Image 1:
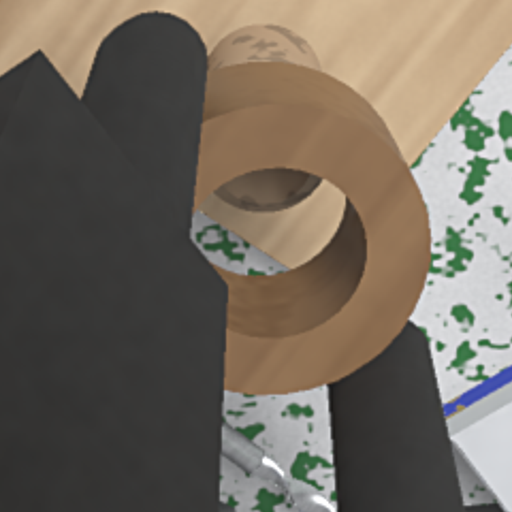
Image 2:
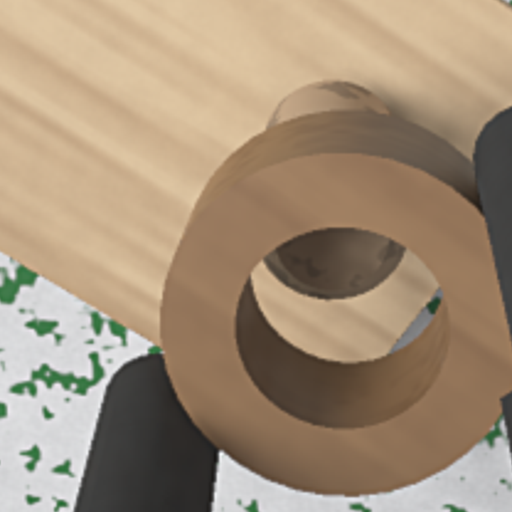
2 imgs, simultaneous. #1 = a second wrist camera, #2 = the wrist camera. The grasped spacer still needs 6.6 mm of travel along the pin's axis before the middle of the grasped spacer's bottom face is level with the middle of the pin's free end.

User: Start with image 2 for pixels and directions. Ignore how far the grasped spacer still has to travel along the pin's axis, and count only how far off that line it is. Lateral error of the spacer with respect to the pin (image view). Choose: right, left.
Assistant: Right
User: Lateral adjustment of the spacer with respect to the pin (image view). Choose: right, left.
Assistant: Left
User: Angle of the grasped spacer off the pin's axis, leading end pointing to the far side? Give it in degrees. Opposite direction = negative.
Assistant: 5
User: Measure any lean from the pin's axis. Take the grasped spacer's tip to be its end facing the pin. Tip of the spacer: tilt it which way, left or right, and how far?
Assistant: 3° to the left
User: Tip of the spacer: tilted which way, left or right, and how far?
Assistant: 3° to the right
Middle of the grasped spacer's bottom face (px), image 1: (261, 198)
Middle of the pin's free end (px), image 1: (263, 159)
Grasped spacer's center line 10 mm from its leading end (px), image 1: (271, 239)
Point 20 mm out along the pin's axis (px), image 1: (263, 246)
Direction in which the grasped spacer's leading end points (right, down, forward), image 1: [-0.09, -0.29, 0.95]
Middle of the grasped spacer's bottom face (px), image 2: (348, 270)
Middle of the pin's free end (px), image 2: (331, 238)
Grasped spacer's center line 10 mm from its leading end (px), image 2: (344, 313)
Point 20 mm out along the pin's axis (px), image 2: (331, 341)
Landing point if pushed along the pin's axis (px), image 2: (347, 239)
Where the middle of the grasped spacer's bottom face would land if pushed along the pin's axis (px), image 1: (261, 171)
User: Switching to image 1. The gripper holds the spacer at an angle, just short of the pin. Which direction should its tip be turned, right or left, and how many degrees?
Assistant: Right, 5 degrees
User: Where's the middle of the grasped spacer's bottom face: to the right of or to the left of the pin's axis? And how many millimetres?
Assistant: 0.2 mm left
